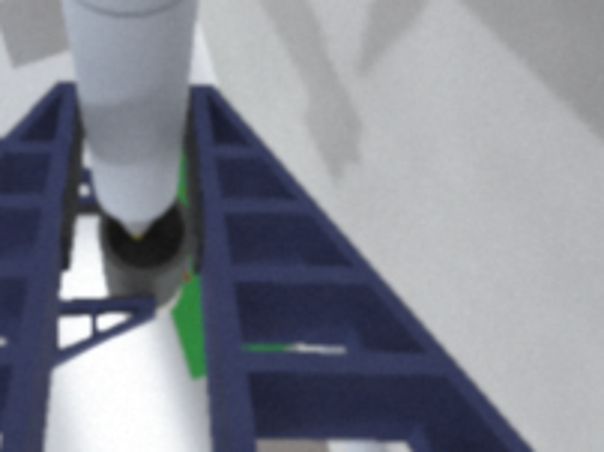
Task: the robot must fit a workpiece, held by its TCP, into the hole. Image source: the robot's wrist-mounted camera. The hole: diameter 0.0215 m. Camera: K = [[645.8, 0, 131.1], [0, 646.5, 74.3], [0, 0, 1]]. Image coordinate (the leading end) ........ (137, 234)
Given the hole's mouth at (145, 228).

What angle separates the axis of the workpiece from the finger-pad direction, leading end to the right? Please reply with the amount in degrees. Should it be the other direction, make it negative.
1.2
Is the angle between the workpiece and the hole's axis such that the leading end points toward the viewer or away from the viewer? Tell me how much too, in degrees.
2.2° away
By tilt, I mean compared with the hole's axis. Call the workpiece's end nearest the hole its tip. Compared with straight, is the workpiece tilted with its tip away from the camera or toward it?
It's tilted with its tip away from the camera.
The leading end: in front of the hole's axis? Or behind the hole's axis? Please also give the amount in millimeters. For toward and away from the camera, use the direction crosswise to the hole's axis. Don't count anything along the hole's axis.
6.4 mm in front
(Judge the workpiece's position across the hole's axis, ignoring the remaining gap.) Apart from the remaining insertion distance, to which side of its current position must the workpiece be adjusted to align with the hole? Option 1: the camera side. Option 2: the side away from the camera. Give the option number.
2
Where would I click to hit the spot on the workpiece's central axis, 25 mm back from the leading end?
(136, 198)
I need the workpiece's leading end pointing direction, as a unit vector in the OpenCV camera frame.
[0.02, 0.51, 0.86]
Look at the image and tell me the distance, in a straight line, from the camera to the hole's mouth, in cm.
17.7 cm
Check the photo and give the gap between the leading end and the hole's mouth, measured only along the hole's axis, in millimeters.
13.7
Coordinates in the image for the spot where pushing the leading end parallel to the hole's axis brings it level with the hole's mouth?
(136, 252)
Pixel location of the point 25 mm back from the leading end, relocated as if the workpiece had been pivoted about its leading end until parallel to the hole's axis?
(138, 194)
